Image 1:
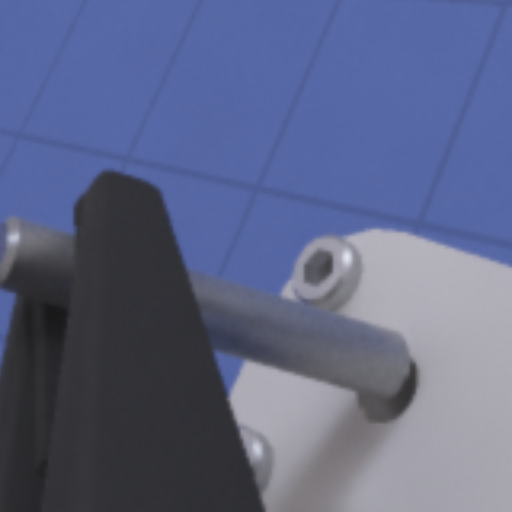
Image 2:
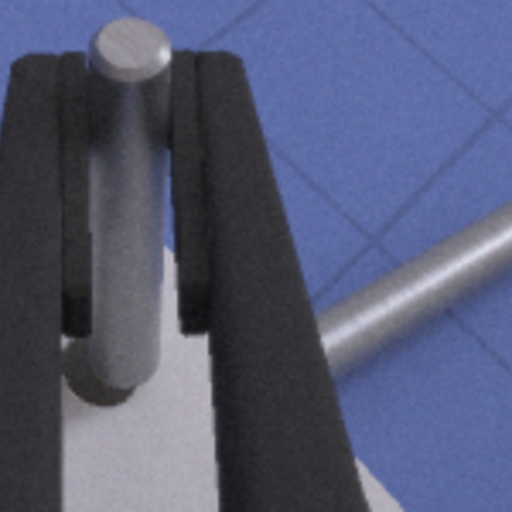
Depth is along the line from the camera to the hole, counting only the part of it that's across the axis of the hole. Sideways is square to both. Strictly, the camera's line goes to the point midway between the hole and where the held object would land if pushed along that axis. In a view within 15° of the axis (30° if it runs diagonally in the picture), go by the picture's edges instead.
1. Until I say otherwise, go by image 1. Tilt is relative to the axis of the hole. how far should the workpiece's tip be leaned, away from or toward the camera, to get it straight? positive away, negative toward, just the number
+13°

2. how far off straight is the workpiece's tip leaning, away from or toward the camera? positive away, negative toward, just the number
-13°

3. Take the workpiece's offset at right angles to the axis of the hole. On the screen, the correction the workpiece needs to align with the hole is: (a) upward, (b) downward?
(b) downward

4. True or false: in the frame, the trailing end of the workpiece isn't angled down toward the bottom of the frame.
False

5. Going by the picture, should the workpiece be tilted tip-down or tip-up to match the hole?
tip-down

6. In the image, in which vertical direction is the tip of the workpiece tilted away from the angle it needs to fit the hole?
Up

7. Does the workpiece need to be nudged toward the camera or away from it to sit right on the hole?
Away from it

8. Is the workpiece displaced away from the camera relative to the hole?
No
